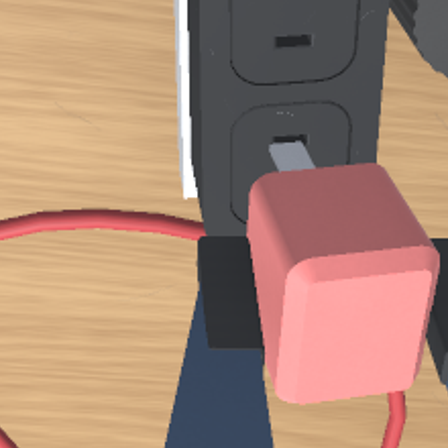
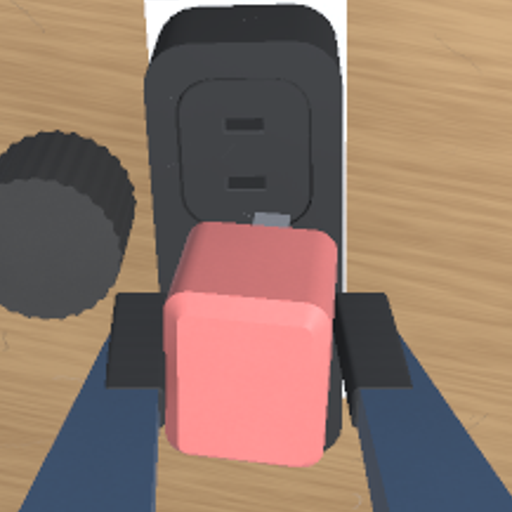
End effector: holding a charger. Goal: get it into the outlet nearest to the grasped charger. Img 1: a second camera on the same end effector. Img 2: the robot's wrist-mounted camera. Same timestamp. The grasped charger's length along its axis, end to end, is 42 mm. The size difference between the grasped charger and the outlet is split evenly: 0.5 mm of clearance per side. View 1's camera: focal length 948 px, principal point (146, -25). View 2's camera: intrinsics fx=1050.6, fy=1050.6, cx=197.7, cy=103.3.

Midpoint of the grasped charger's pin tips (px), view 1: (282, 171)
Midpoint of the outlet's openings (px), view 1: (290, 165)
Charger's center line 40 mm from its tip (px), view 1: (356, 327)
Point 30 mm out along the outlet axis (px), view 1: (323, 264)
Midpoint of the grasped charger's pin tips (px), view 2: (271, 246)
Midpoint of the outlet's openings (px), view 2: (244, 155)
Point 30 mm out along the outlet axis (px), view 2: (238, 232)
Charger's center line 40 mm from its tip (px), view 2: (244, 382)
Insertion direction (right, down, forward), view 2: [0.08, -0.39, 0.92]
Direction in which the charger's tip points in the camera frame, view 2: [0.17, -0.39, 0.90]
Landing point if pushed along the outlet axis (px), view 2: (272, 204)
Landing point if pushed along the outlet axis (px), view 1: (266, 124)
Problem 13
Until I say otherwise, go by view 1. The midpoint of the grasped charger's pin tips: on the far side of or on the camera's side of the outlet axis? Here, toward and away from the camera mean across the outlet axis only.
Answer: Camera's side
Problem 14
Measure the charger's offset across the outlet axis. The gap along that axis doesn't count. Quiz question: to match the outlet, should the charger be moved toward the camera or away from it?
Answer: Away from it
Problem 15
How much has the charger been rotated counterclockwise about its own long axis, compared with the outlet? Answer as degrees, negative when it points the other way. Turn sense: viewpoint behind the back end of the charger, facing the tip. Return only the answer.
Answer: -3
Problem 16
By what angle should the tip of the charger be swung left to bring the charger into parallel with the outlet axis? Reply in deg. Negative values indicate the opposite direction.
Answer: -5
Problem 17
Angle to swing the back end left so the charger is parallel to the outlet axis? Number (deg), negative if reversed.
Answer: 5
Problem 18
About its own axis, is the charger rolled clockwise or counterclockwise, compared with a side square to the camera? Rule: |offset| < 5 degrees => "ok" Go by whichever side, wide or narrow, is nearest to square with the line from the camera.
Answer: Clockwise
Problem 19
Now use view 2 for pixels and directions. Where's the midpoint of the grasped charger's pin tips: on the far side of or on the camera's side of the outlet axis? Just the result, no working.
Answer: Far side
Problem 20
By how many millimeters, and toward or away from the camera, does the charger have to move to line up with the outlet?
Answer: 10.7 mm toward the camera.
